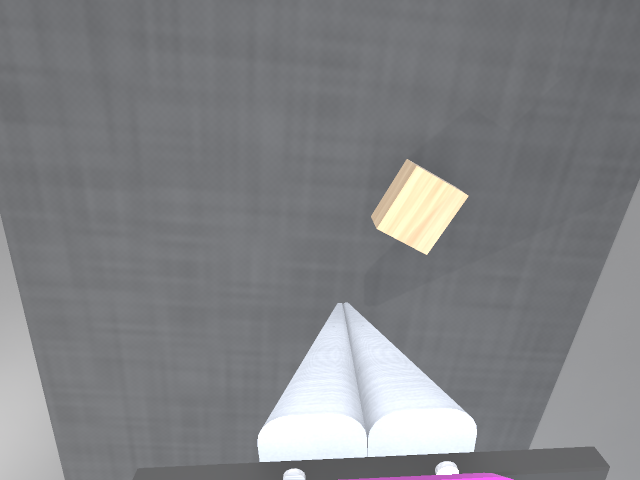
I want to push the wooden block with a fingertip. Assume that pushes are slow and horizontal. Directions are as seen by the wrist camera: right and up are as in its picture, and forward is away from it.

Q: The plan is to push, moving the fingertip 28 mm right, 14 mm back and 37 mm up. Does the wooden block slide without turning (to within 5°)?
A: No
